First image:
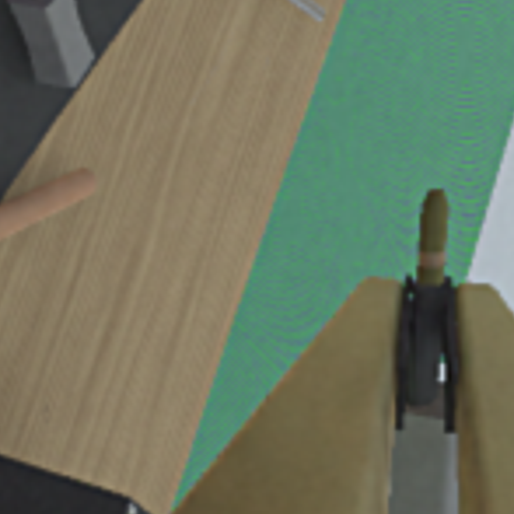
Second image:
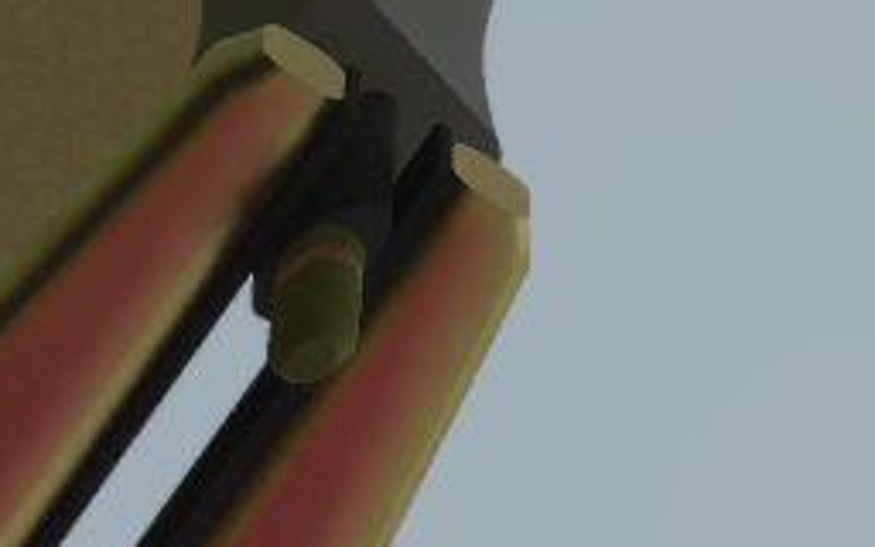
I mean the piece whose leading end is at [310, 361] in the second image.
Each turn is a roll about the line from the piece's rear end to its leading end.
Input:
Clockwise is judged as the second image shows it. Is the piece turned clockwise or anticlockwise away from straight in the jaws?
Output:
clockwise
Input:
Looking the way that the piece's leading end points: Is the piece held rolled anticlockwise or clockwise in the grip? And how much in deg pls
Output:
16 deg anticlockwise
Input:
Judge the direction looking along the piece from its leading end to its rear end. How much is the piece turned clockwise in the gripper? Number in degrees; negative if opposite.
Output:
16
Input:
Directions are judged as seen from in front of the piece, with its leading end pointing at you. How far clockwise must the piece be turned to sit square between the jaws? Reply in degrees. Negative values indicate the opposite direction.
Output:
-16
